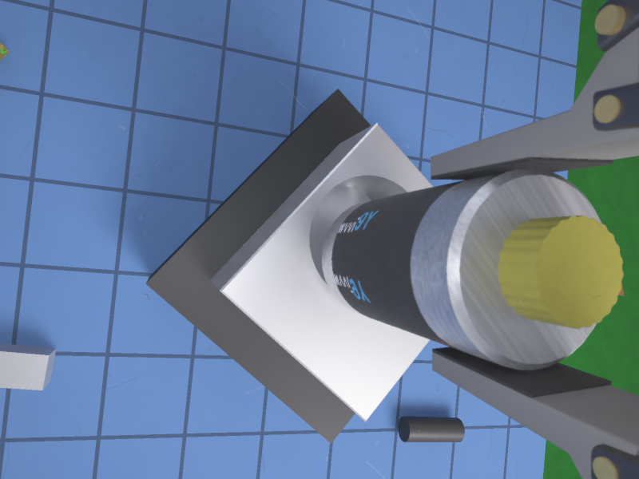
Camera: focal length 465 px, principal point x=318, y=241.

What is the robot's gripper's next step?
Move the gripped bottle 8.4 mm toward the top of the picture. Then slide it straight in.
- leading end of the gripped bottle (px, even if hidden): x=374, y=258
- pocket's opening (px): x=370, y=239
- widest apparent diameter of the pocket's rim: 127 px
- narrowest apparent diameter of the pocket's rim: 116 px
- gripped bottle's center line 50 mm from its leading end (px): x=438, y=262
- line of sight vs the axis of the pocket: 24°
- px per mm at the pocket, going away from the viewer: 2.1
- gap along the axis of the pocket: 2.5 mm
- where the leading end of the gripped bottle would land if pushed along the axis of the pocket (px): x=372, y=257
